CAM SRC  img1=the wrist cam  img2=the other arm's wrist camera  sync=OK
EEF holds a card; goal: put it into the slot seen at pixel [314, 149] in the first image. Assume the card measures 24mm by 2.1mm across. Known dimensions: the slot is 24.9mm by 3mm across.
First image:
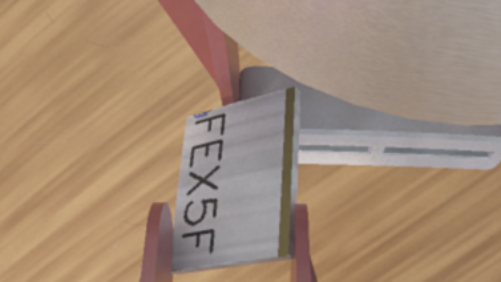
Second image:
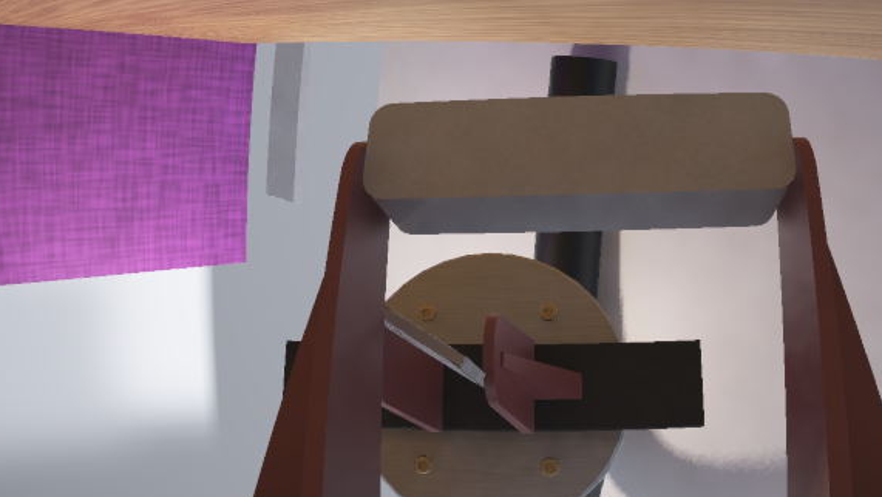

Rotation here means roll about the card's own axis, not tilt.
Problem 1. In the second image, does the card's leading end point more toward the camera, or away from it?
toward

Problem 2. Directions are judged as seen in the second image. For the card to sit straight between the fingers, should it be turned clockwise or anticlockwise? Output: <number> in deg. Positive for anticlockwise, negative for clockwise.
30

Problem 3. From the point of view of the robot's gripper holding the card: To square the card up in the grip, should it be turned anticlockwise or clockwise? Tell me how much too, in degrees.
30° clockwise
